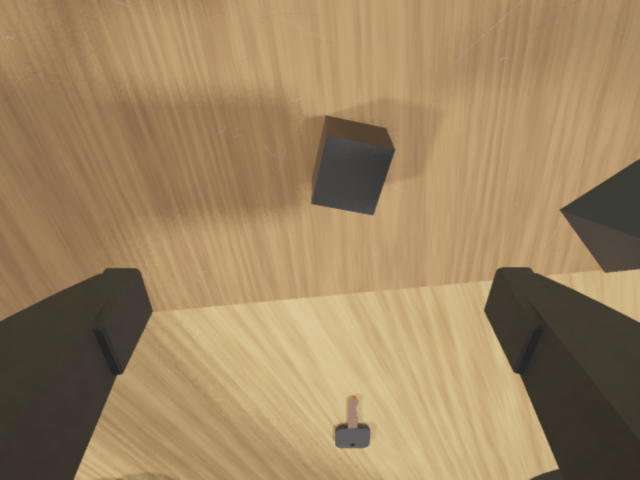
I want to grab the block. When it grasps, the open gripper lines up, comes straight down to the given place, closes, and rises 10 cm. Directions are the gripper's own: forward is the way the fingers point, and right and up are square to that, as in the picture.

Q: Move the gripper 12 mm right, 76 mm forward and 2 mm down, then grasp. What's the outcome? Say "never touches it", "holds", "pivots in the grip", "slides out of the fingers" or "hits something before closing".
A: holds

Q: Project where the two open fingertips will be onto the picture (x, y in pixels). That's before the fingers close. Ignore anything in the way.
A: (249, 161) and (447, 161)

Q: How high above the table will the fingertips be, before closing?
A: 13 mm
